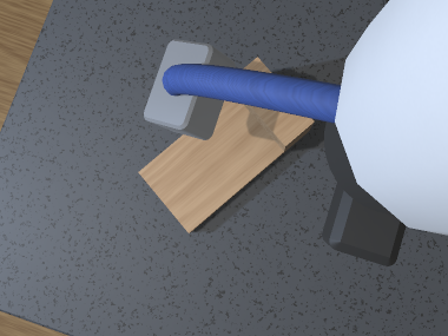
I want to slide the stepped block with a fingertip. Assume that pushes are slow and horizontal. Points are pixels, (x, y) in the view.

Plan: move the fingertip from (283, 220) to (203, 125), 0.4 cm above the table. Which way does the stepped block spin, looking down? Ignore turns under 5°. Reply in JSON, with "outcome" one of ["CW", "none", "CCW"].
{"outcome": "CW"}
